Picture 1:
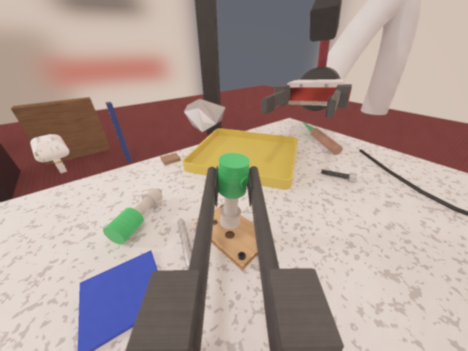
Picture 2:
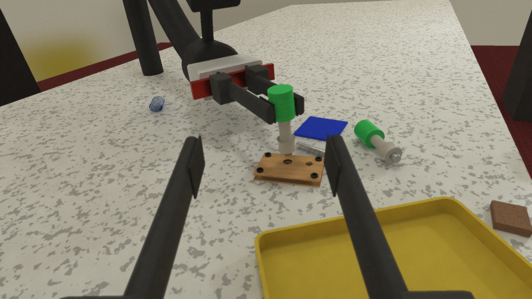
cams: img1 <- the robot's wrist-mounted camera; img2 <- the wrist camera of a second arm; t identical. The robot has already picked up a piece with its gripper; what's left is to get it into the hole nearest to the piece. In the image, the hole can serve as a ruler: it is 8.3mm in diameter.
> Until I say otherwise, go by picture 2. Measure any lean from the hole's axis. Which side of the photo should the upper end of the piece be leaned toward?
The right.

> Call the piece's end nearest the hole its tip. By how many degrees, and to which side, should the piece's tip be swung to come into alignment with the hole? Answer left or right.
3 degrees, left

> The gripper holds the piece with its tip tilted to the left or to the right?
The tip is tilted to the right.

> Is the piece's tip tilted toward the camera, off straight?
No.

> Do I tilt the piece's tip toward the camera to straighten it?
Yes.
